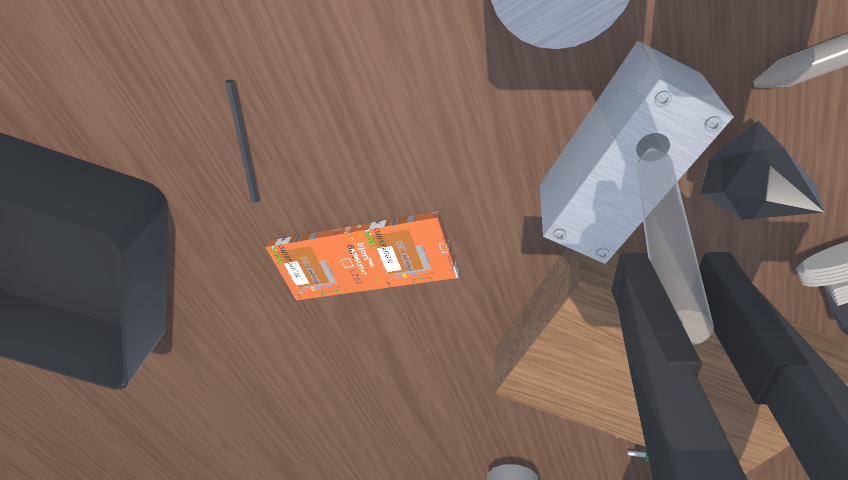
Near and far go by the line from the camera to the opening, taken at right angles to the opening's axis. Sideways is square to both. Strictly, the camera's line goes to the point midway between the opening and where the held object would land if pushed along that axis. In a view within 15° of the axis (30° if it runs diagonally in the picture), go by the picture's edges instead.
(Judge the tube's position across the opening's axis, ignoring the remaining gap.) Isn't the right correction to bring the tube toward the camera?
No

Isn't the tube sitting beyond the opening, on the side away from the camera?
No

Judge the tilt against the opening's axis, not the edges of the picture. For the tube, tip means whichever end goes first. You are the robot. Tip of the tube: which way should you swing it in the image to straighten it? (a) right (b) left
b

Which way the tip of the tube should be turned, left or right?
It should be turned to the left.

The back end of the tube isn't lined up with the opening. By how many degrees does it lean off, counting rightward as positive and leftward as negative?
-5°

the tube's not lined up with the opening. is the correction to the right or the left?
to the right

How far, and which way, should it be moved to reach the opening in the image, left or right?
1.1 mm right

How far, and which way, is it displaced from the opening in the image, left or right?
1.1 mm left
